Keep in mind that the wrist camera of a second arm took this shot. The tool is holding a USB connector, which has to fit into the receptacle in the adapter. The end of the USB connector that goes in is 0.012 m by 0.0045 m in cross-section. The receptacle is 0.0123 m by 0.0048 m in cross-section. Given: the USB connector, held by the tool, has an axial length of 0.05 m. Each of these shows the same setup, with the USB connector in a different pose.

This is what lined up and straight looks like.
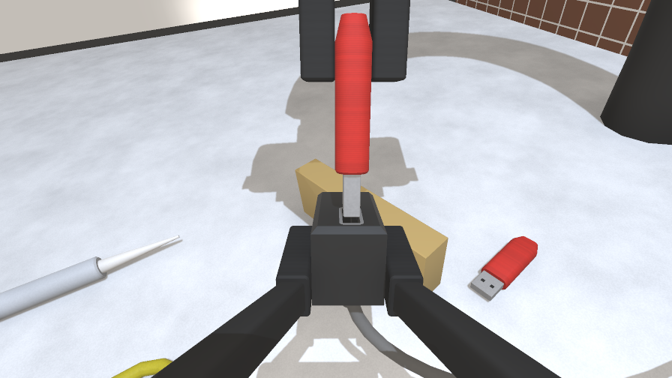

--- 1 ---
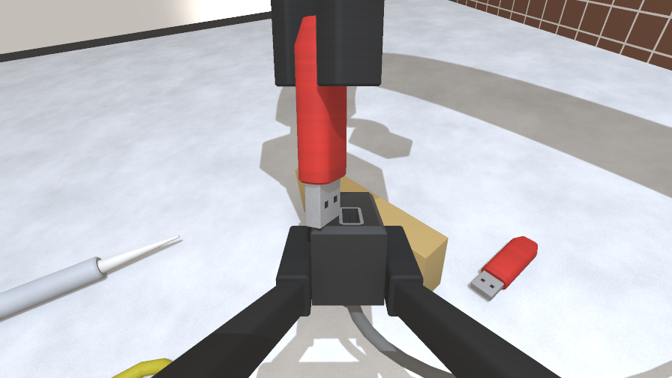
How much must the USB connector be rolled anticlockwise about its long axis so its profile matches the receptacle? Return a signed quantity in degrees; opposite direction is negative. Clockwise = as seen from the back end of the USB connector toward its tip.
26

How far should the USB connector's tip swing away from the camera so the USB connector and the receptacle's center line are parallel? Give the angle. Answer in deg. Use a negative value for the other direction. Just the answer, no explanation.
0

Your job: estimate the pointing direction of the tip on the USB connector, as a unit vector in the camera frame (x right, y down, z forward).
[0.00, 0.96, 0.27]

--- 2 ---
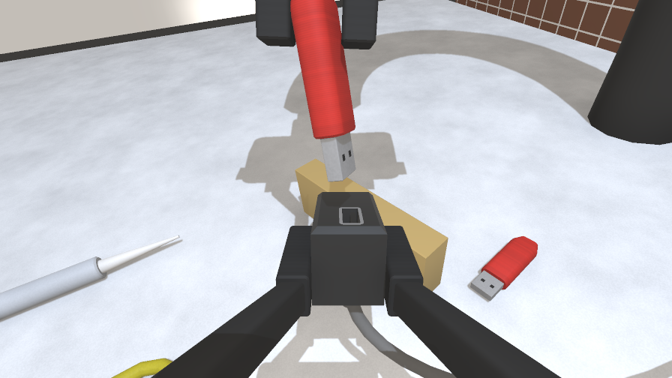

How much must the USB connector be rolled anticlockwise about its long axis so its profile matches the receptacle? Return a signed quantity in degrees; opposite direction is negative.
21

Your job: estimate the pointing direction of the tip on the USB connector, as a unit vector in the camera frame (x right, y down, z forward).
[0.17, 0.95, 0.26]
